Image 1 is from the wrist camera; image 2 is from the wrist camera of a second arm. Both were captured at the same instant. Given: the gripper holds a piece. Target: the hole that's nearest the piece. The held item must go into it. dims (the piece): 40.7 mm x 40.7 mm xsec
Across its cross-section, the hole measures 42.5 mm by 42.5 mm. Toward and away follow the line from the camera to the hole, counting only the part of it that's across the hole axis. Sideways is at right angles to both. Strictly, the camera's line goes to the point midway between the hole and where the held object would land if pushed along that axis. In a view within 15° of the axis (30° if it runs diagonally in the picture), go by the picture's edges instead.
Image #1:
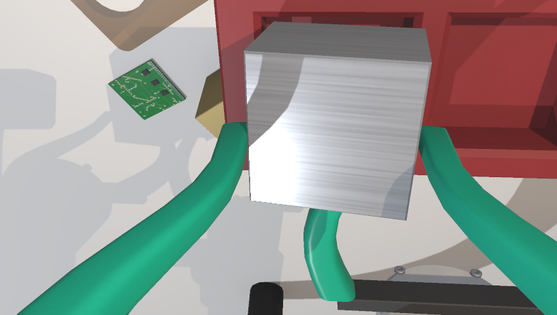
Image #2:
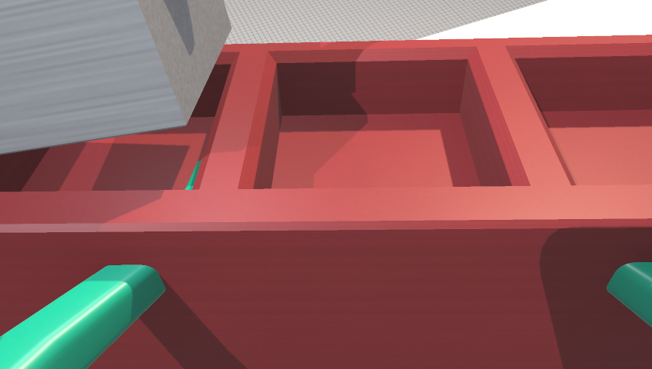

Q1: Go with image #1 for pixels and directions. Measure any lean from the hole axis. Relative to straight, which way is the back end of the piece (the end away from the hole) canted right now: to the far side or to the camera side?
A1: Camera side
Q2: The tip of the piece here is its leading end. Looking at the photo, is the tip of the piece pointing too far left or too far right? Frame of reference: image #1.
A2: It's pointing too far right.
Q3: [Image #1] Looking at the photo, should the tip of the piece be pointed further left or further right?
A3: It should be pointed further left.
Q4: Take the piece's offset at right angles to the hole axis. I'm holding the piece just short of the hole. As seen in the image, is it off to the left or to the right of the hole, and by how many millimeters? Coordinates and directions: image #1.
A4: To the right, 2.6 mm
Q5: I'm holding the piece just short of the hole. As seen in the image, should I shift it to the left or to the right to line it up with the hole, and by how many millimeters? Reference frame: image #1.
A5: To the left, 2.6 mm
